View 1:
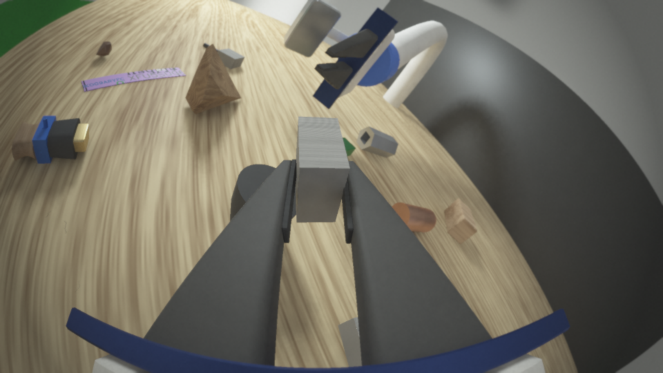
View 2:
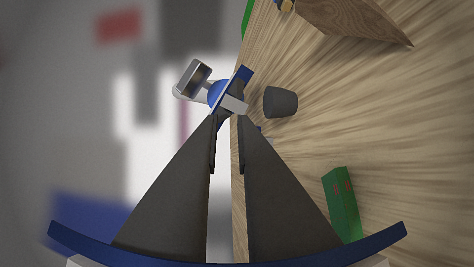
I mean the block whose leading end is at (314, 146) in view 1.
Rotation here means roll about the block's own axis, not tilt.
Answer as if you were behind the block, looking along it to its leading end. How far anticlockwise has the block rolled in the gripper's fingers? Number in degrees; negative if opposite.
-5

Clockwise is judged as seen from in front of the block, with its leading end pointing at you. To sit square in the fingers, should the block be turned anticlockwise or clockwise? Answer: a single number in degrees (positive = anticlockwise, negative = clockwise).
-5

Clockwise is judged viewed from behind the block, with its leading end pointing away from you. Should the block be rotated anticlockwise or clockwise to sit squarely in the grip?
Anticlockwise

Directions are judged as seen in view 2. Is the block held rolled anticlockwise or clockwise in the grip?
Anticlockwise
